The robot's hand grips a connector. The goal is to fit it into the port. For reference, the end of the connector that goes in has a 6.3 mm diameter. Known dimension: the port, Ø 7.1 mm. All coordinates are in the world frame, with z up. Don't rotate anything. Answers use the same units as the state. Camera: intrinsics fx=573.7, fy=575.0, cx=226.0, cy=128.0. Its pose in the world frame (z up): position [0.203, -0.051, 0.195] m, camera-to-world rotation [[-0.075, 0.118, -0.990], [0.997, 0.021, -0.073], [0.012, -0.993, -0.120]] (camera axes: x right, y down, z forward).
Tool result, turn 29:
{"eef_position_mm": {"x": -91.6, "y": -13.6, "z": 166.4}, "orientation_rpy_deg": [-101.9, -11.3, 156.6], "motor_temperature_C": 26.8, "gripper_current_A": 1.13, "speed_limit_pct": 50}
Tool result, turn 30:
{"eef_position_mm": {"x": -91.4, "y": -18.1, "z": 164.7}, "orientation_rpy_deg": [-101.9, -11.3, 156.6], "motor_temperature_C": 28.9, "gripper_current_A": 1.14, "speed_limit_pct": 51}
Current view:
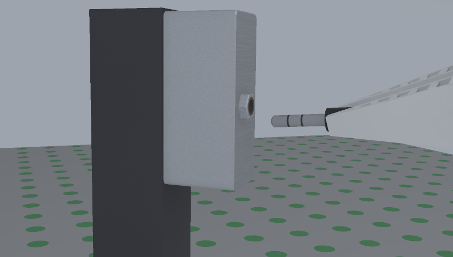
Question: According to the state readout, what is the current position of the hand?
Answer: {"x": -91.4, "y": -18.1, "z": 164.7}
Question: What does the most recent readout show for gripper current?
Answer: 1.14 A
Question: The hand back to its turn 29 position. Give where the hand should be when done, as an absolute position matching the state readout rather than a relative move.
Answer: {"x": -91.6, "y": -13.6, "z": 166.4}
